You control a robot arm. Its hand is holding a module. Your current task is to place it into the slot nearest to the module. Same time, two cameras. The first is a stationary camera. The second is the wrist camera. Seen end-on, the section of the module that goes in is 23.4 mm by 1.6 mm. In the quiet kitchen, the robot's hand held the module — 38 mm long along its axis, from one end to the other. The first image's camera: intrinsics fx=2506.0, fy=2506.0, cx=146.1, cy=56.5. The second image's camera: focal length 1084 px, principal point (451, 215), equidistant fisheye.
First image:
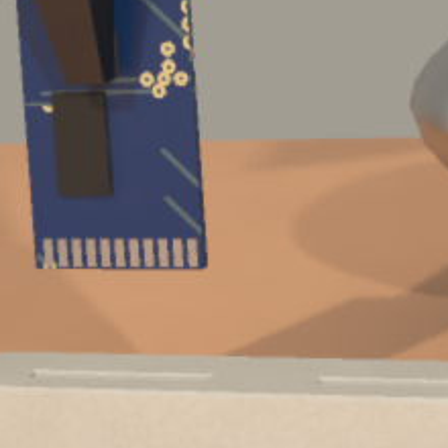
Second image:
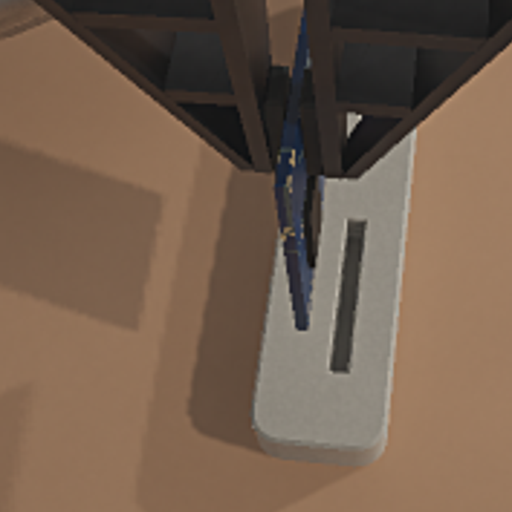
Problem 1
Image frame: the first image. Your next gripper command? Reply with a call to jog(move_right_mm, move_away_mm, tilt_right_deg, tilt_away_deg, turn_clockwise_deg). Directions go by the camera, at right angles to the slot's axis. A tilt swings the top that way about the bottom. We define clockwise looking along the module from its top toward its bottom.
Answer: jog(-1.5, -4.3, 0, 0, 1)
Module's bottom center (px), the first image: (121, 268)
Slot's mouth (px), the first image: (117, 375)
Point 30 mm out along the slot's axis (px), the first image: (100, 144)
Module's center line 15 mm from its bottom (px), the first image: (113, 154)
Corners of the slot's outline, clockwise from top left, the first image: (25, 375), (34, 370), (210, 374), (203, 380)
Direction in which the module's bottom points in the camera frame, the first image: [0.07, 0.99, 0.11]
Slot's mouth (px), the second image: (347, 293)
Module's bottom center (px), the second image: (312, 251)
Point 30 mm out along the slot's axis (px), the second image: (342, 190)
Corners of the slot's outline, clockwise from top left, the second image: (347, 219), (365, 220), (347, 372), (328, 370)
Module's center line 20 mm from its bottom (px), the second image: (304, 176)
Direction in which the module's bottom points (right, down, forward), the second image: [-0.07, 0.48, 0.87]
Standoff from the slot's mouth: 13.0 mm
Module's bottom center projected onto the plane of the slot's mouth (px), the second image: (316, 292)
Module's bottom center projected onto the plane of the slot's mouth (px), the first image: (128, 366)
